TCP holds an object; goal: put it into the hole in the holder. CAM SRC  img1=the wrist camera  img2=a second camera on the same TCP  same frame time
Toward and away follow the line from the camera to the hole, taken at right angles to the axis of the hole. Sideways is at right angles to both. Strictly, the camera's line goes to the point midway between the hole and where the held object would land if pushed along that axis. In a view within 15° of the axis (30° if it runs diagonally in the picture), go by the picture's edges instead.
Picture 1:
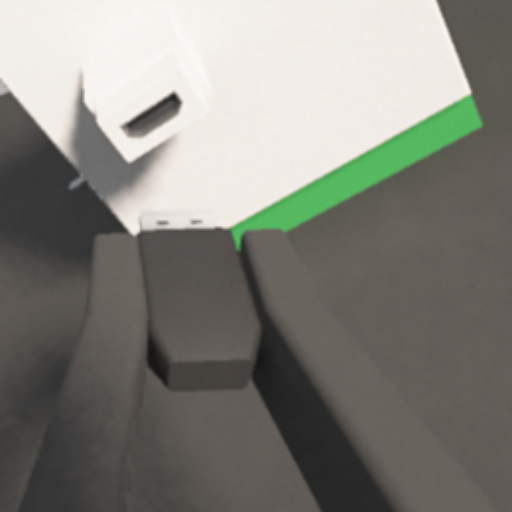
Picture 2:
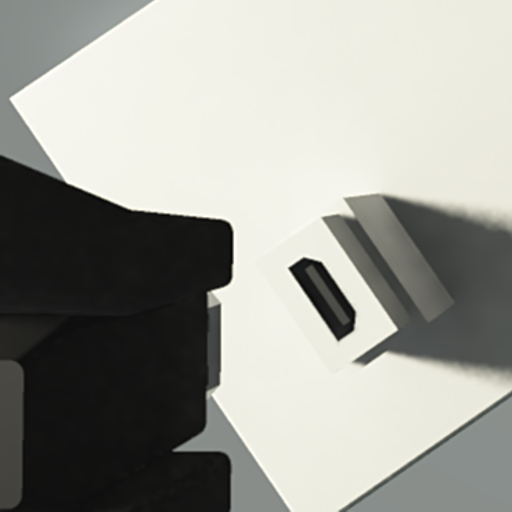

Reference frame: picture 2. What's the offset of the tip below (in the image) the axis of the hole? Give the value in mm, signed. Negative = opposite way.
-0.4

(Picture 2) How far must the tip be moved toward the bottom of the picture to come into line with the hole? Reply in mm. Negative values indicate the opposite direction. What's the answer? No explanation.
+0.4

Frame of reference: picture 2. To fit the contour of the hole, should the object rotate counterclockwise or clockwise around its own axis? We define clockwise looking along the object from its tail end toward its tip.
Counterclockwise

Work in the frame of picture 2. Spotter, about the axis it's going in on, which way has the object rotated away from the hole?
Clockwise

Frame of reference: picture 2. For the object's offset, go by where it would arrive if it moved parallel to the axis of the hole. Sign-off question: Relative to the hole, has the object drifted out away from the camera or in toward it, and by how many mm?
Out away from the camera, 0.9 mm

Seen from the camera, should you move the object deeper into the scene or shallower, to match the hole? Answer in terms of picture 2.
Shallower
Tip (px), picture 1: (176,219)
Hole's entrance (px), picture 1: (153,117)
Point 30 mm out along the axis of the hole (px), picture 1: (167,187)
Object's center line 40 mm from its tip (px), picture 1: (209,375)
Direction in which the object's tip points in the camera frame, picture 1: [-0.04, -0.66, 0.75]
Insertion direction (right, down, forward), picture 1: [-0.04, -0.66, 0.75]
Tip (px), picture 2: (203,343)
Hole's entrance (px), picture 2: (326,295)
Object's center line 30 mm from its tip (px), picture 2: (55,404)
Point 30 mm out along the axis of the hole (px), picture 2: (252,326)
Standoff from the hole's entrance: 42.5 mm
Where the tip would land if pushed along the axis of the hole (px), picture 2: (320,295)
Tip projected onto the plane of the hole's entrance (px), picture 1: (153,113)

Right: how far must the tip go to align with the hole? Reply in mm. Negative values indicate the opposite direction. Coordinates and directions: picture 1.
-0.3
